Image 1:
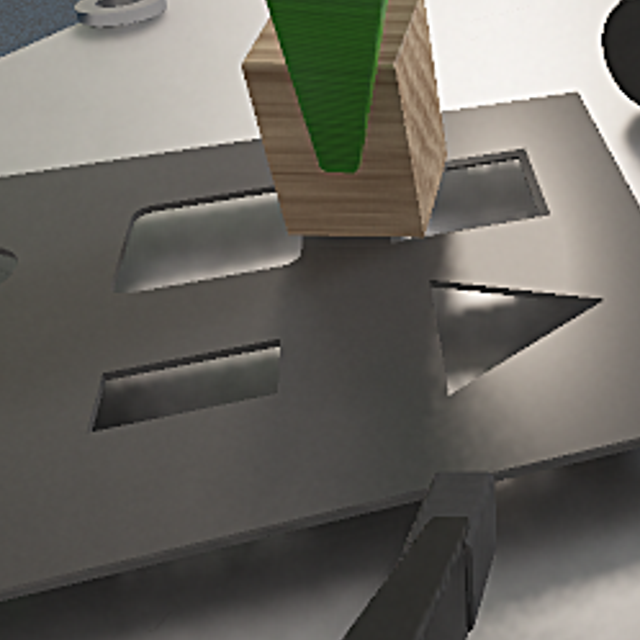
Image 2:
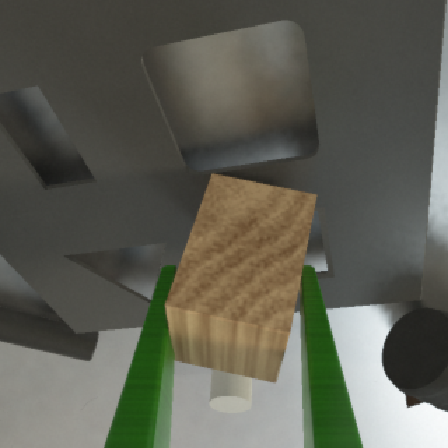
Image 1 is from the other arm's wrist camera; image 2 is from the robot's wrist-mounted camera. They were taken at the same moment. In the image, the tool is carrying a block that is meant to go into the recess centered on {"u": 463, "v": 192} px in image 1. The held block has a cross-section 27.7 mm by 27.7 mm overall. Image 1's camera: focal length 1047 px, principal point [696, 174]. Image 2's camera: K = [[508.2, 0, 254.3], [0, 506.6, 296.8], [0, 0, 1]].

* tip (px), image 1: [372, 194]
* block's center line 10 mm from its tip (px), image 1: [364, 158]
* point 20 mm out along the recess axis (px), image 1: [451, 111]
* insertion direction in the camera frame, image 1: [0.02, 0.88, 0.48]
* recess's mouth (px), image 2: [276, 251]
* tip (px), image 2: [260, 218]
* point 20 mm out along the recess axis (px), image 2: [276, 303]
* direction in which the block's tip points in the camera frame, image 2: [0.20, -0.82, 0.53]
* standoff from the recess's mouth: 3.7 mm
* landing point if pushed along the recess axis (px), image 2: [260, 208]
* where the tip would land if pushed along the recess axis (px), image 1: [375, 209]

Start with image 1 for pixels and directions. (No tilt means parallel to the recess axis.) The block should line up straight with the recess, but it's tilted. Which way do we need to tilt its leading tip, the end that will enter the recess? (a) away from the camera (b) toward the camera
b

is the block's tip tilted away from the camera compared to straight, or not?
yes

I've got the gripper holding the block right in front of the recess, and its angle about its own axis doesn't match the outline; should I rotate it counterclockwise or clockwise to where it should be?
Rotate it 17° counterclockwise.

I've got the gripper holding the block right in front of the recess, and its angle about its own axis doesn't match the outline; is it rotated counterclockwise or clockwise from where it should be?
It's rotated 17° clockwise from where it should be.

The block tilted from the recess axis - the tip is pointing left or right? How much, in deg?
0°

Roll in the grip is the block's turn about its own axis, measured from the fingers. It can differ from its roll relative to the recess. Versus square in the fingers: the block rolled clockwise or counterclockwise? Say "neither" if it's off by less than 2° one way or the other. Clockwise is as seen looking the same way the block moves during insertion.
clockwise

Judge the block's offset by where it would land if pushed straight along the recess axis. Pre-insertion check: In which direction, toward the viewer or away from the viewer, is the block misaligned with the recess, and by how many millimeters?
Toward the viewer, 1.2 mm

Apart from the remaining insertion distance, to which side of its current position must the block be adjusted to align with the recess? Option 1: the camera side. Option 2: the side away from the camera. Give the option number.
2
